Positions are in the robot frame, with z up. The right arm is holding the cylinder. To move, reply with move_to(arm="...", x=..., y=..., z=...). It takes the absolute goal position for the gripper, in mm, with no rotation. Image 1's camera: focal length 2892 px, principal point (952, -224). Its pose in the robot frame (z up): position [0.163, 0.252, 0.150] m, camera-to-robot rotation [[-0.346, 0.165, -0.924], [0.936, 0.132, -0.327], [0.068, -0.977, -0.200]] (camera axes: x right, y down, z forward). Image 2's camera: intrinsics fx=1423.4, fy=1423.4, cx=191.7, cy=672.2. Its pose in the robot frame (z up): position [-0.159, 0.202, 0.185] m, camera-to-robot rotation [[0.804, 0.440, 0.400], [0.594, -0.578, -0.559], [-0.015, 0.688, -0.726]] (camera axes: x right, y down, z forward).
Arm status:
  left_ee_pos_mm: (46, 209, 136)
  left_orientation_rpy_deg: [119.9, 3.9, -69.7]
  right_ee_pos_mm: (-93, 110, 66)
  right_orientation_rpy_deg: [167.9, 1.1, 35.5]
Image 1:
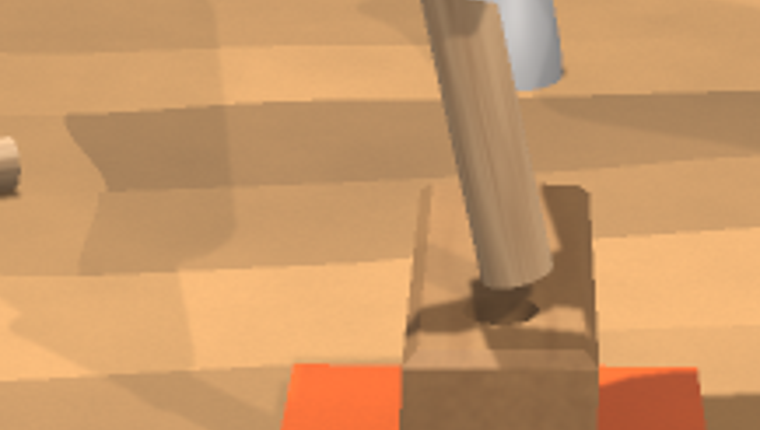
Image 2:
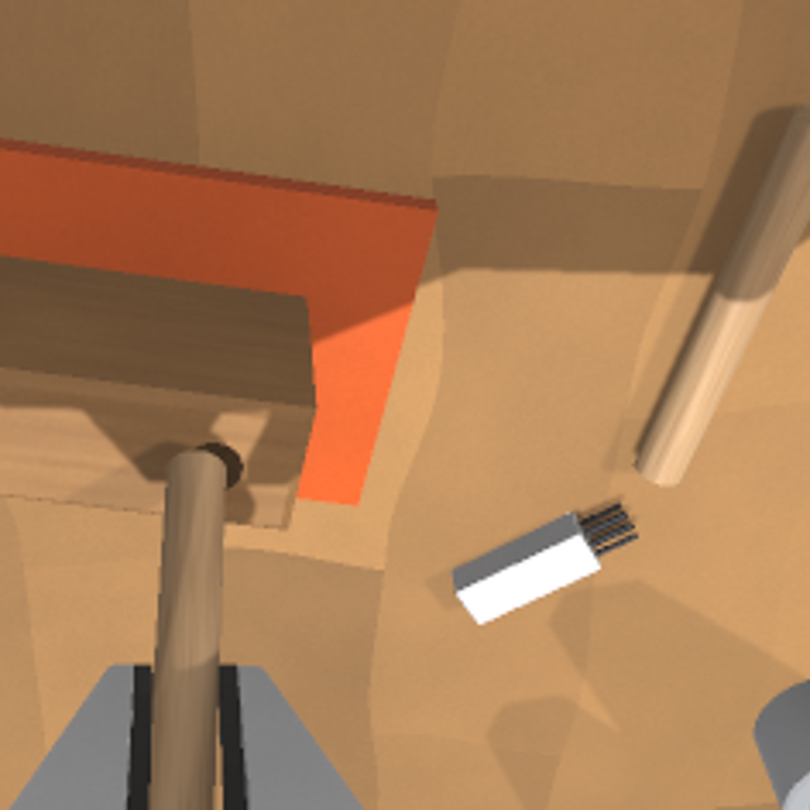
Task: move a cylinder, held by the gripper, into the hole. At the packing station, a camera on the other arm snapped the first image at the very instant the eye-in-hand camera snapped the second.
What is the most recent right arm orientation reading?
[167.9, 1.1, 35.5]

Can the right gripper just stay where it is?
move_to(arm="right", x=-93, y=110, z=66)

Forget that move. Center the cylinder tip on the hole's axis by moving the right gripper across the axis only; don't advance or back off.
move_to(arm="right", x=-90, y=110, z=66)
